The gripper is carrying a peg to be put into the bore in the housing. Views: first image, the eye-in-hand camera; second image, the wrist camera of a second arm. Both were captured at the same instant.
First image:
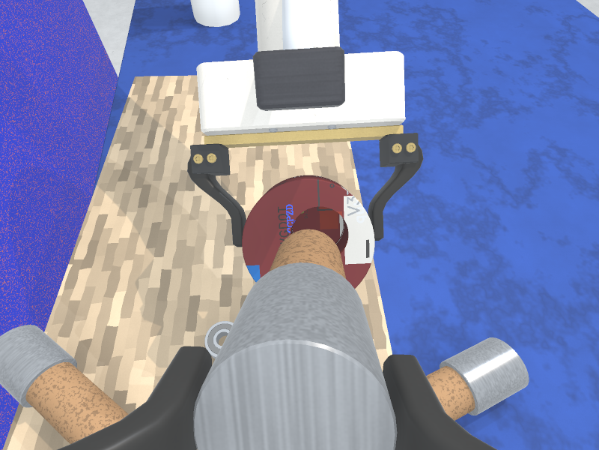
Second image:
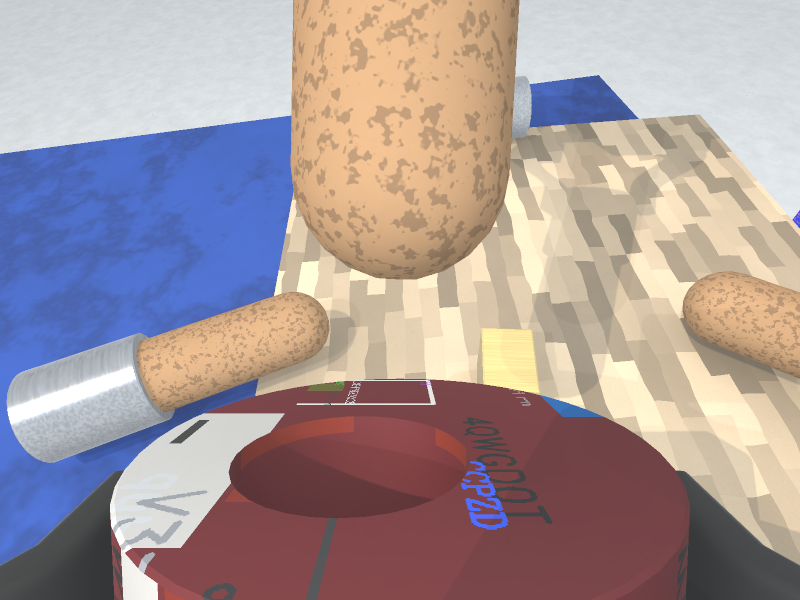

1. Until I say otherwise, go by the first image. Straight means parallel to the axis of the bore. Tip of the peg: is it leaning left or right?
Right.
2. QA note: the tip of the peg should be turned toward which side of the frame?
Left
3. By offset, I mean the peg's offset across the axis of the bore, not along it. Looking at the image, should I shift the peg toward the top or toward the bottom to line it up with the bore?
Shift it toward the top of the image.
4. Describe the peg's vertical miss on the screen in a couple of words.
Too far down
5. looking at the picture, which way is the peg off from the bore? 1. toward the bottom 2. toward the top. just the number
1
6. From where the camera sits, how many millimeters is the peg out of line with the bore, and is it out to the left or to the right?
6.4 mm, to the left
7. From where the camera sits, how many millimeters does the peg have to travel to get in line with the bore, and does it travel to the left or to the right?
6.4 mm, to the right
